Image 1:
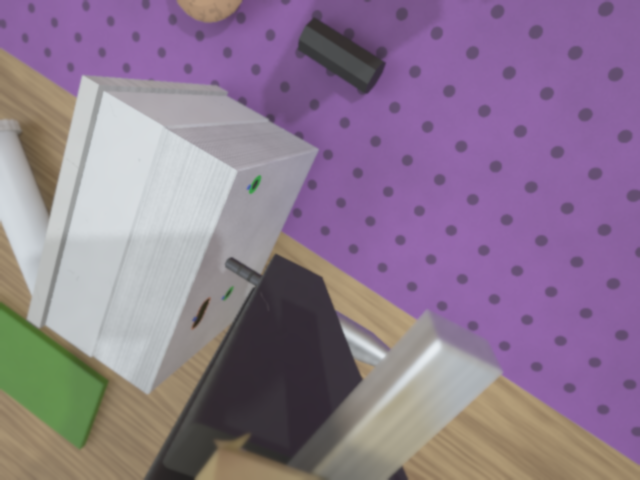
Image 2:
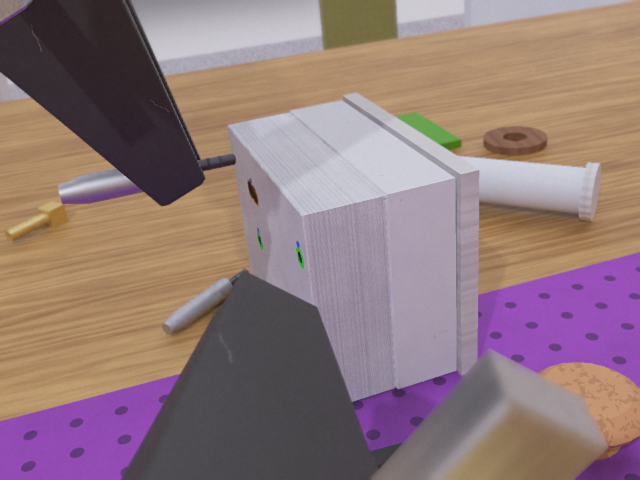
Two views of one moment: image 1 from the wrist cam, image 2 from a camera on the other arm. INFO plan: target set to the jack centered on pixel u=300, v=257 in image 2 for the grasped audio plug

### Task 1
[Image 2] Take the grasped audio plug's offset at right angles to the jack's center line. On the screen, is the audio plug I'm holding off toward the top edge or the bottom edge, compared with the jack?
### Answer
top
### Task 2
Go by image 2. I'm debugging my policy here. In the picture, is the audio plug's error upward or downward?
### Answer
Upward
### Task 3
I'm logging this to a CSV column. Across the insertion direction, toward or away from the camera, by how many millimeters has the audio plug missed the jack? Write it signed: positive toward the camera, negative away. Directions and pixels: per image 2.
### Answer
3.8
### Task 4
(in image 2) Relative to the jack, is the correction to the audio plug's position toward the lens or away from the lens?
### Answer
Away from the lens
